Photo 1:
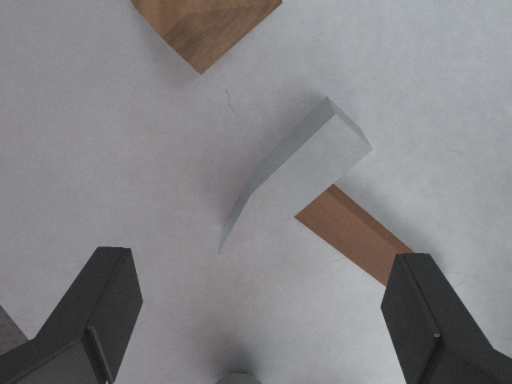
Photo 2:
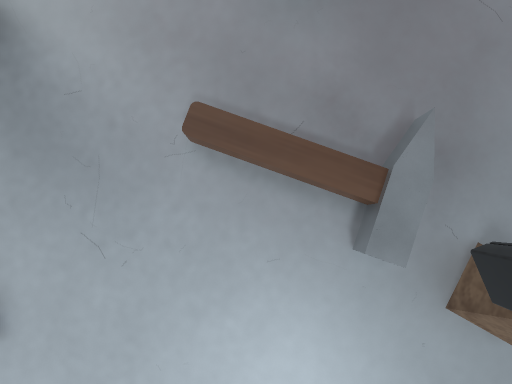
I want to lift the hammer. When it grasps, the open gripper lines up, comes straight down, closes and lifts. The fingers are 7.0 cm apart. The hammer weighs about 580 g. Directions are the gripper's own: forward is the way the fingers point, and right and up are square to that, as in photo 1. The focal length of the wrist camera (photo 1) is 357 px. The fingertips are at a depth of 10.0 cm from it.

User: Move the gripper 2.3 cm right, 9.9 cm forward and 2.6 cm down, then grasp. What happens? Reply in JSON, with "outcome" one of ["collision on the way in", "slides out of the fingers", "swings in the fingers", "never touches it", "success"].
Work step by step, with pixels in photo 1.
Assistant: Open fingertips: (240, 180) and (367, 182)
Their height above the table: 2.3 cm
Way in: clear.
The fingers overlap it by 0.5 cm from their tips.
Width at the pads: 5.2 cm
Once gripped, the pads press on it head-on.
Weight: about 580 g
Center of mass: (298, 182), 0.7 cm horizontally from the middle of where it's gripped
The pads can hold that.
Answer: {"outcome": "success"}

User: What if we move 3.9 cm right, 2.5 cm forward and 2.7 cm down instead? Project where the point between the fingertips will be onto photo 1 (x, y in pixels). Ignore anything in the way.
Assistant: (364, 283)

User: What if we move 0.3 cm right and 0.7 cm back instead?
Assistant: (271, 298)
